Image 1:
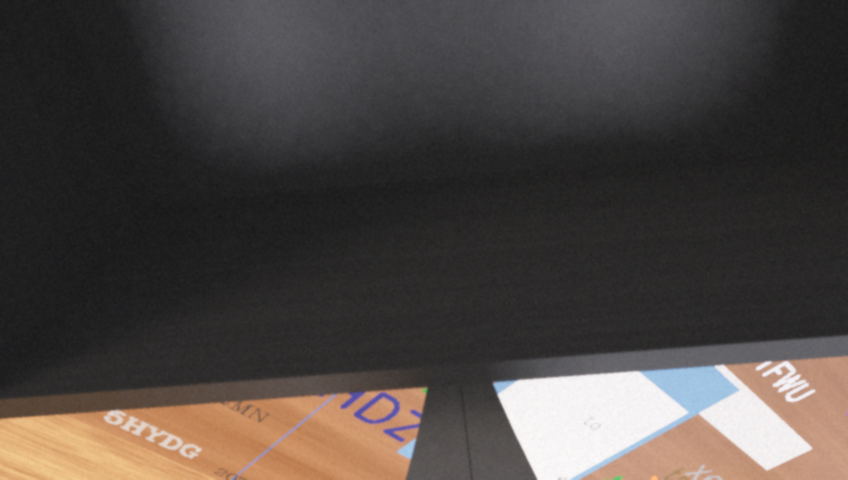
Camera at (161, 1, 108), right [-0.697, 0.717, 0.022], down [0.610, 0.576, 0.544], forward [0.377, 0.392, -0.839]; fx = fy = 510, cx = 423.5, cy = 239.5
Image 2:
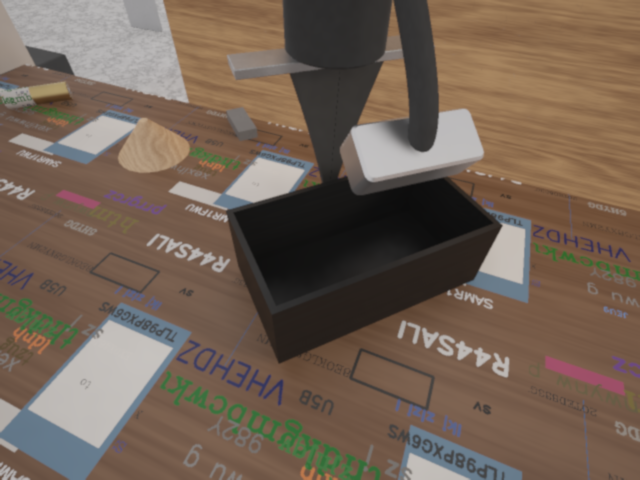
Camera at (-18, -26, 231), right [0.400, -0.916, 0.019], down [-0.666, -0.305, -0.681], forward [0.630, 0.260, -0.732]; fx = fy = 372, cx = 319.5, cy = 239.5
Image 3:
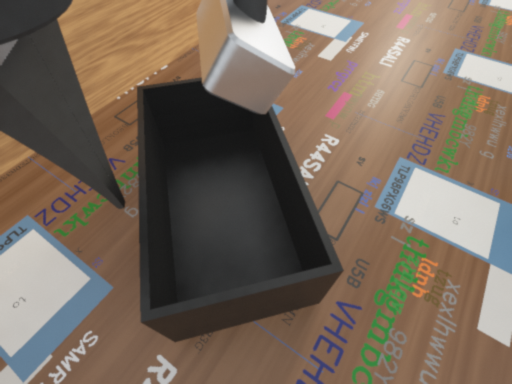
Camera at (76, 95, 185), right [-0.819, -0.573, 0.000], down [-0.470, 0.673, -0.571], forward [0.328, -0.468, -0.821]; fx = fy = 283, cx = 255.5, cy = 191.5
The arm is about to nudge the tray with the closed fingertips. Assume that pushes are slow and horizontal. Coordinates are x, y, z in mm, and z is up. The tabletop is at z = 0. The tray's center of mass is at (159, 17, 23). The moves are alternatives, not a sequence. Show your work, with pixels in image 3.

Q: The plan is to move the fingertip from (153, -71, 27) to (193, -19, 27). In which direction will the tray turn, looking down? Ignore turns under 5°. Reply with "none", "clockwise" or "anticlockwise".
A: Center of mass: (222, 192)
Path: (295, 122) to (216, 138)
Looking along the push, its line passes 49 mm right of the center of mass.
Pushing on the right turns it counterclockwise.
Answer: anticlockwise

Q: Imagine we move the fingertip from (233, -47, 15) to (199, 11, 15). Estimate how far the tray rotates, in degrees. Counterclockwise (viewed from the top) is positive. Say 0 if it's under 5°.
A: Center of mass: (222, 192)
Path: (204, 111) to (187, 169)
Looking along the push, its line passes 32 mm right of the center of mass.
Pushing on the right turns it counterclockwise.
Answer: 13
